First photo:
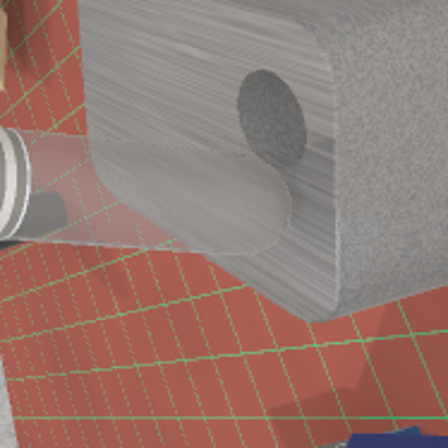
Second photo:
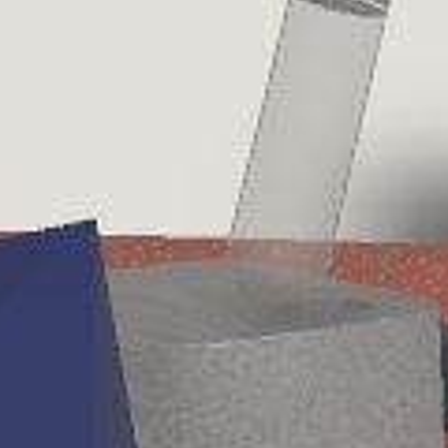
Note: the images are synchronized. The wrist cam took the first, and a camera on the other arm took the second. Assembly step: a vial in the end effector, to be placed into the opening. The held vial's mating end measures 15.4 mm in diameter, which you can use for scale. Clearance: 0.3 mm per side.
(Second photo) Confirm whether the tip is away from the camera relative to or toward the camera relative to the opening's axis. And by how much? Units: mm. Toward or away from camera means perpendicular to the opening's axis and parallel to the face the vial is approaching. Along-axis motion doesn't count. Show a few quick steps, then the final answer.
The second photo: tip at (265, 304), opening at (321, 308)
The first photo: tip at (276, 207), opening at (270, 120)
Let g be the gap along the axis, d the offset away from the second photo's camera, and s the offset to the right in the second photo
s ≈ -8.4 mm
In the second photo it looks 0.8 mm out along the axis: 0.98 g + 0.17 d = 0.8
In the first photo it looks 12.9 mm across the axis (down is positive): -0.83 d - 0.56 s = 12.9
Solving: g = 2.5 mm, d = -9.9 mm
So: toward, 9.9 mm
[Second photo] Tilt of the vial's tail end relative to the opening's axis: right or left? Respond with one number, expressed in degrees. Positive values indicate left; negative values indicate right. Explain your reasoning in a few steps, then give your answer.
Tip at (265, 304)
30 mm back along its center line: (313, 107)
If it were straight, that would be at (259, 101)
The difference has a component of 53.6 px right
At about 6.65 px/mm, that's 53.6 / 6.65 = 8.1 mm
Its tail end leans asin(8.1 / 30) = 16° that way, so its tip points left
So: -16
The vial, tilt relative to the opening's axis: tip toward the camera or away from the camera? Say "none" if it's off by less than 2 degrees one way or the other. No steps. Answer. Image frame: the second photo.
toward
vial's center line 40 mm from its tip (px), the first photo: (45, 186)
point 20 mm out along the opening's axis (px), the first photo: (156, 148)
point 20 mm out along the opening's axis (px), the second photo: (317, 177)
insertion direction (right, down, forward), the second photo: [0.03, 1.00, -0.05]
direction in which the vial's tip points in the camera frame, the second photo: [-0.23, 0.95, -0.22]
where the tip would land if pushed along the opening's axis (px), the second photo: (266, 322)
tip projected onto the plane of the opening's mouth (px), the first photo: (291, 203)
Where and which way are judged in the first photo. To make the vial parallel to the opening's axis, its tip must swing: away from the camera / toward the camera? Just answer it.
toward
